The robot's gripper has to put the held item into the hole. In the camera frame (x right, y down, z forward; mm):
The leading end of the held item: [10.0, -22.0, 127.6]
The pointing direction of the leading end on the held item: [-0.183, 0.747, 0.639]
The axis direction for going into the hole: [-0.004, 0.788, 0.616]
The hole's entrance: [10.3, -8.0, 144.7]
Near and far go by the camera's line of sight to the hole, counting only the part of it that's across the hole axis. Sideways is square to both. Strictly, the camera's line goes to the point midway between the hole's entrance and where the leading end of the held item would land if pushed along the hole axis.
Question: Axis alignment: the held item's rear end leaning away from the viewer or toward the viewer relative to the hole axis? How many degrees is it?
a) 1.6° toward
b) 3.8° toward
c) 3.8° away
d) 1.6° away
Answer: a
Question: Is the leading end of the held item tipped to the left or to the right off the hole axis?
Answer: Left
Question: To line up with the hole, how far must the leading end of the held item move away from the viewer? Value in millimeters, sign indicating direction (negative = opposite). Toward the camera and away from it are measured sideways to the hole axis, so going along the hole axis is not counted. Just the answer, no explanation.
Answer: 5
